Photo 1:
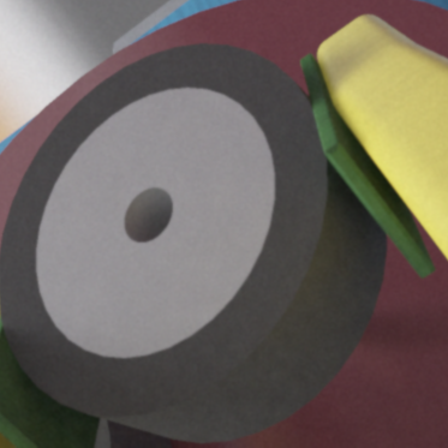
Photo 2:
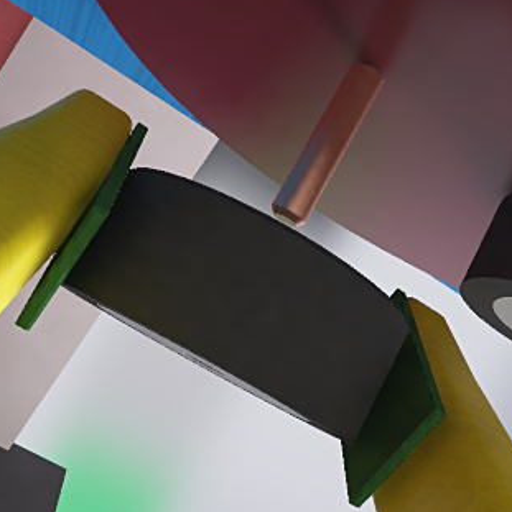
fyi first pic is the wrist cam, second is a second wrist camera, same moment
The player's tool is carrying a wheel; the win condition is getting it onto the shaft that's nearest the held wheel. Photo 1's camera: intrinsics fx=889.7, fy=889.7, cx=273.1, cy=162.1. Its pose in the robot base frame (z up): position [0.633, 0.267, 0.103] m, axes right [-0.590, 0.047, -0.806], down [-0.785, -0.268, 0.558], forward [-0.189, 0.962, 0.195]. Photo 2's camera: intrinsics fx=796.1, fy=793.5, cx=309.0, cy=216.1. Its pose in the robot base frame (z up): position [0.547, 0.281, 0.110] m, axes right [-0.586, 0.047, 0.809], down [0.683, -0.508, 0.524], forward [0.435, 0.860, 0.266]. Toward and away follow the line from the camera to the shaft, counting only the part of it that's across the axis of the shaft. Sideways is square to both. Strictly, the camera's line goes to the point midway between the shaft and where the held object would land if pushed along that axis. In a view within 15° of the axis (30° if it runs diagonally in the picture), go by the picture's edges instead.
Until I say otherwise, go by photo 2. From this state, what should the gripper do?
It's lined up and straight, so push it straight on.
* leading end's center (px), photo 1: (226, 263)
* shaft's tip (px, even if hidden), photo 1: (247, 276)
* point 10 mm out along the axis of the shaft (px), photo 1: (209, 252)
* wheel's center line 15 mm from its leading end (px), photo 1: (161, 223)
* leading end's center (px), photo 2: (265, 253)
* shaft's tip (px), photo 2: (284, 220)
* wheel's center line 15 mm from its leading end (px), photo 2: (213, 345)
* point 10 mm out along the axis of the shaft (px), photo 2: (251, 279)
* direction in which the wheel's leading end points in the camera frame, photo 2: [0.47, -0.85, 0.25]
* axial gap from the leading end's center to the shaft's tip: 5.6 mm
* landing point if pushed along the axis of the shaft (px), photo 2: (284, 220)
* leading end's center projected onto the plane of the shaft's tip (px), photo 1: (247, 276)
